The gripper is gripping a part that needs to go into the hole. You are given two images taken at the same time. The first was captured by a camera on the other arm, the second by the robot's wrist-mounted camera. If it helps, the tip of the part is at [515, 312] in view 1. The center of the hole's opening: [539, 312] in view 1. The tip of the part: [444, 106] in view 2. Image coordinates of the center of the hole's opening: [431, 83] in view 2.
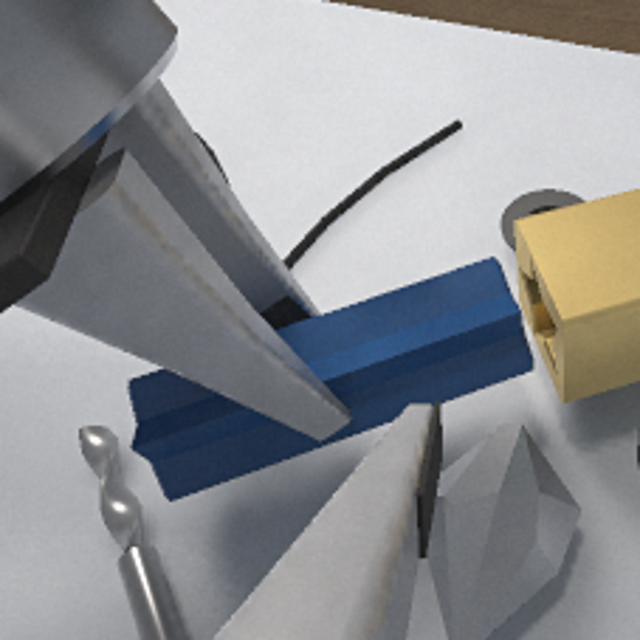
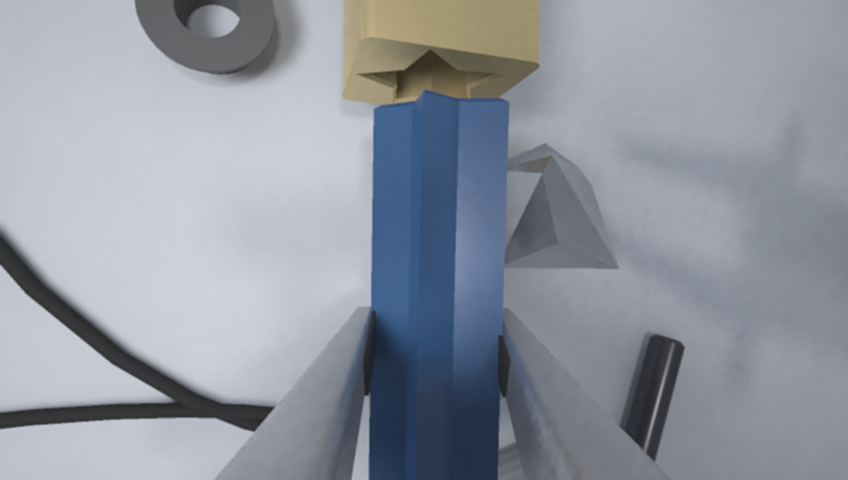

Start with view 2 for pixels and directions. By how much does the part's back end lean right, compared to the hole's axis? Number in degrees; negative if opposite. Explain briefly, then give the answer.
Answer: Tip at [444, 106]
50 mm back along its center line: [440, 289]
If it were straight, that would be at [441, 291]
The difference has a component of 1.1 px left
At about 3.66 px/mm, that's 1.1 / 3.66 = 0.3 mm
Its back end leans asin(0.3 / 50) = 0° that way
=> 0
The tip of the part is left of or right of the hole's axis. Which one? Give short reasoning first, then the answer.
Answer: Tip at [444, 106], hole at [431, 83]
Gap along the axis ≈ 8.2 mm
Pushed straight in, it lands at [444, 76]
Its miss has a component of 13.4 px right
Scale that way ≈ 3.6 px/mm
Offset = 13.4 / 3.6 = 3.7 mm
=> Right
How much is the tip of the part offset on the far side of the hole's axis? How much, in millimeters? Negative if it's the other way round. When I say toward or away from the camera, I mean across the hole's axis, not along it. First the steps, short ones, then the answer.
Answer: View 2: tip at [444, 106], hole at [431, 83]
View 1: tip at [515, 312], hole at [539, 312]
Let g be the gap along the axis, d the offset away from view 2's camera, and s the offset to the right in view 2
s ≈ 3.7 mm
In view 2 it looks 5.8 mm out along the axis: 0.93 g + 0.36 d - 0.01 s = 5.8
In view 1 it looks -2.1 mm across the axis (down is positive): 0.82 d + 0.57 s = -2.1
Solving: g = 8.3 mm, d = -5.1 mm
=> -5.1
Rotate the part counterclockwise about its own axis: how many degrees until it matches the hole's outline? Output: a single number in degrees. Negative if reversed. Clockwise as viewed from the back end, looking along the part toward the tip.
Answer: -16
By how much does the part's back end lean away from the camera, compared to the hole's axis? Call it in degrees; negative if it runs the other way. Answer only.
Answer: 5
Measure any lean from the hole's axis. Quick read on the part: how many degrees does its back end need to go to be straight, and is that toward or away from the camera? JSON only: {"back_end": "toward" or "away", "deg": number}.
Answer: {"back_end": "toward", "deg": 5}
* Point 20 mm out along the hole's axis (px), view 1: [478, 329]
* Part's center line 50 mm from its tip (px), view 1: [359, 367]
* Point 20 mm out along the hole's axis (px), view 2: [430, 153]
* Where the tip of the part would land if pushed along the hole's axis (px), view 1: [540, 305]
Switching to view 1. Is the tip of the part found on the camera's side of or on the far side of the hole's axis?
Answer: Camera's side
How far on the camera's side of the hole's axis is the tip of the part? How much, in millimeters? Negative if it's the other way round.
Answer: 6.0
